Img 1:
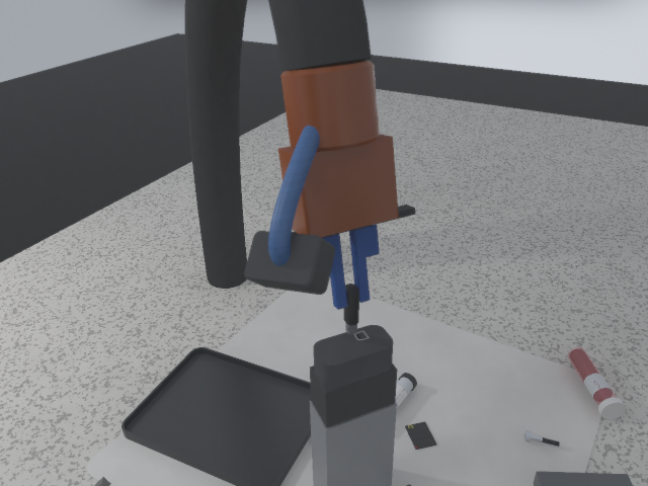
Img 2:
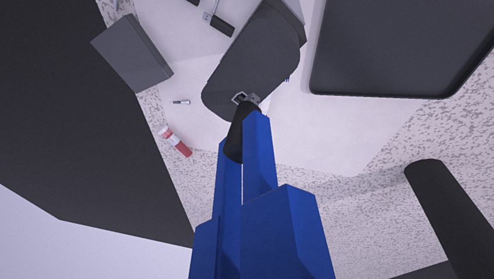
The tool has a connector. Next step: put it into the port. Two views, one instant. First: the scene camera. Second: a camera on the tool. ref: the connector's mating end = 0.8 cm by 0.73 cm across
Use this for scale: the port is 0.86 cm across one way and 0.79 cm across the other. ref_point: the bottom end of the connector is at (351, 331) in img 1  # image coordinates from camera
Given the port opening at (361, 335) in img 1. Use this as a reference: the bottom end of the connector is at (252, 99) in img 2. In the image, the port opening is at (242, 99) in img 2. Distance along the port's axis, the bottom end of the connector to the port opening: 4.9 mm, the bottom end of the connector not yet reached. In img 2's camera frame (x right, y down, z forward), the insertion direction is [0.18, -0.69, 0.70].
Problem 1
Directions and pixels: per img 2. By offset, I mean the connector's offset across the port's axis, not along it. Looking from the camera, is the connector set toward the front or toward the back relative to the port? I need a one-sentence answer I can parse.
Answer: It is set toward the front.
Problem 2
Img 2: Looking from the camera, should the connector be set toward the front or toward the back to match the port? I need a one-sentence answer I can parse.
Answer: It should be set toward the back.
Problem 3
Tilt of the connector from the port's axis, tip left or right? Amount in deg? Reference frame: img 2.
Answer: 0.0°
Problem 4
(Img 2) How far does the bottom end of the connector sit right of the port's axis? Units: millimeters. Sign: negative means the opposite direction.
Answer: 6.0
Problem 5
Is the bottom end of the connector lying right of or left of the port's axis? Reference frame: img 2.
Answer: Right
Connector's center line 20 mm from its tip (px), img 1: (351, 312)
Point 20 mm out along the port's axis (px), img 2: (235, 118)
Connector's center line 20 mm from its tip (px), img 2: (247, 119)
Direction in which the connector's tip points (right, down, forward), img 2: [0.18, -0.69, 0.70]
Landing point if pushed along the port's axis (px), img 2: (253, 94)
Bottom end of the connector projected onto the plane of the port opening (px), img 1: (351, 336)
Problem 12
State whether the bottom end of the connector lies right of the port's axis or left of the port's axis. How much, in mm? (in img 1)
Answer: 8.3 mm left
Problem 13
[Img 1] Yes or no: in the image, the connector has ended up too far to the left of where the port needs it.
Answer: Yes
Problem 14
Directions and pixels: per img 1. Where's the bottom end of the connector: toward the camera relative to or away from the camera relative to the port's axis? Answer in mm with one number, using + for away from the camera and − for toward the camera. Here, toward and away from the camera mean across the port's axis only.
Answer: -0.9
